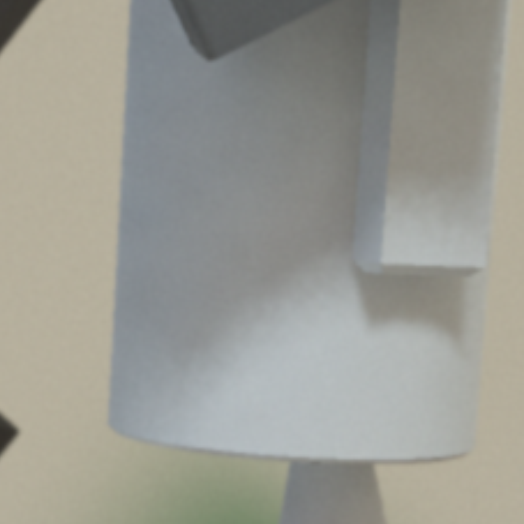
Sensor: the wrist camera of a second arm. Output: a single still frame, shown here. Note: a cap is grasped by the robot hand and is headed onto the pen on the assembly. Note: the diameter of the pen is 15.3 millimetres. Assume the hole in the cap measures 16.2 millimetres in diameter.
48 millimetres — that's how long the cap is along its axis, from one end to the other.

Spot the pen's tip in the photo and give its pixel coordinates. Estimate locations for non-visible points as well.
[331, 455]
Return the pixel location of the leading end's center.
[289, 437]
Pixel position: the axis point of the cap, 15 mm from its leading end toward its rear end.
[307, 160]
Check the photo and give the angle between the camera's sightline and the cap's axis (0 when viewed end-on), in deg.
83 degrees
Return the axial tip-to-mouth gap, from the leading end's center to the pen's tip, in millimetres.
1.8 mm
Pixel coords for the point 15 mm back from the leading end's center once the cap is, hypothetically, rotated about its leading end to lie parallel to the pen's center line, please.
[280, 160]
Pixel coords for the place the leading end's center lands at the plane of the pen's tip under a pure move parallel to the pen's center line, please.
[289, 469]
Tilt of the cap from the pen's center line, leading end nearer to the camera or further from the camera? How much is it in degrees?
nearer, 4 degrees
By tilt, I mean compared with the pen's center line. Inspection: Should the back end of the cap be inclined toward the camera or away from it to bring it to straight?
The back end should be inclined 4° toward the camera.
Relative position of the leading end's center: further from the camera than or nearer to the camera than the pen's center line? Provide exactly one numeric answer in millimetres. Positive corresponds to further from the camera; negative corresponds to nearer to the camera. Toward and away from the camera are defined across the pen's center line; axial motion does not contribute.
-3.3
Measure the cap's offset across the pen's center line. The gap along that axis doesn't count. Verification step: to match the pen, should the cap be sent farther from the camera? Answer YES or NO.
YES
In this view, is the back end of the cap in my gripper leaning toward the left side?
No
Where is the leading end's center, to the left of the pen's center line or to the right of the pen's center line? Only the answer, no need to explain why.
left
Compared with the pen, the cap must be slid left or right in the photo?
Right
